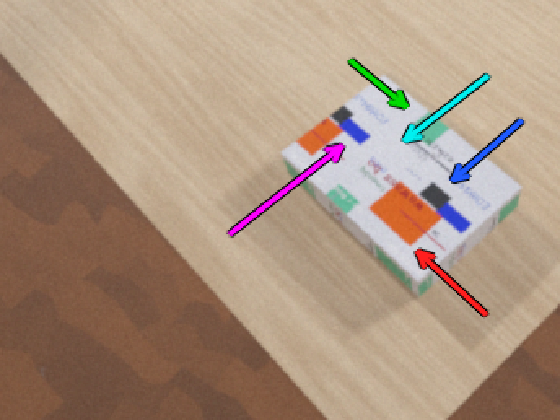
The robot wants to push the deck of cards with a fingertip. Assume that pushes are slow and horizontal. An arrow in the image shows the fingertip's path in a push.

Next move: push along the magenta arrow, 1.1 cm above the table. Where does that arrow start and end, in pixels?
From (230, 233) to (341, 146)

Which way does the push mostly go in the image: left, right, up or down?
right

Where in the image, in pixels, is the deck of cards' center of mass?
(400, 179)

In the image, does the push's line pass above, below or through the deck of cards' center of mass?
Above it

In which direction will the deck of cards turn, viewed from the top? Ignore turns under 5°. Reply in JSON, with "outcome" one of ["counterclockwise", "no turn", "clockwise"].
{"outcome": "clockwise"}
